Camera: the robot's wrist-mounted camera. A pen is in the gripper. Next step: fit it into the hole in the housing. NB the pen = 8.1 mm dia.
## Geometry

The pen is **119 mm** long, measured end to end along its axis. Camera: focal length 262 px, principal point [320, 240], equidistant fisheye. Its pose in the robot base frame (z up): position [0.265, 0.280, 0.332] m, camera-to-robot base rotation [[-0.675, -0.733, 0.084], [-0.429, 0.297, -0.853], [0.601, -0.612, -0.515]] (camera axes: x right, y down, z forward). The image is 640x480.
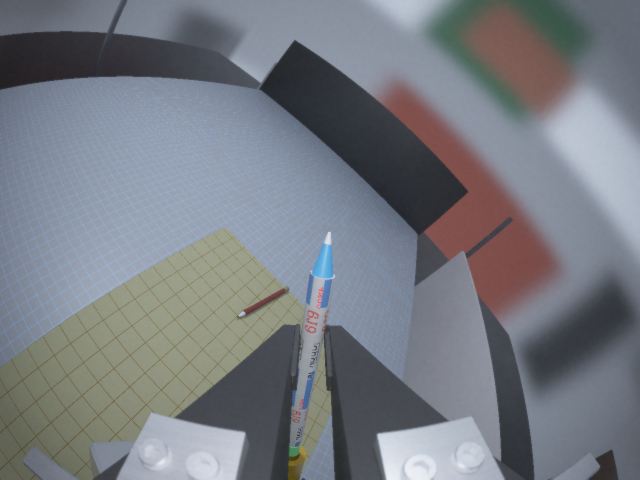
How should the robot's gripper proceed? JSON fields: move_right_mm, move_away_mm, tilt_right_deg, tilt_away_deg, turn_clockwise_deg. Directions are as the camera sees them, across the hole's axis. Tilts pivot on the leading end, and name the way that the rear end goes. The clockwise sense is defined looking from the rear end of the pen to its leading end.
{"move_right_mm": -0.3, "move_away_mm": 0.1, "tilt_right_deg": 0, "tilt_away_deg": 0, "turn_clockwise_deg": 0}

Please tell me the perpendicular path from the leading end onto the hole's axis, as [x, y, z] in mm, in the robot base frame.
[0.3, 0.0, -0.2]

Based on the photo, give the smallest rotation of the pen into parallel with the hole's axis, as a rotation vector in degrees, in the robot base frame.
[0, 0, 0]
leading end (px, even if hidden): [291, 451]
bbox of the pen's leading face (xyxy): [286, 447, 297, 455]
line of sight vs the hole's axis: 30 degrees
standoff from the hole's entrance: 2.7 mm
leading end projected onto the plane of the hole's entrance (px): [291, 453]
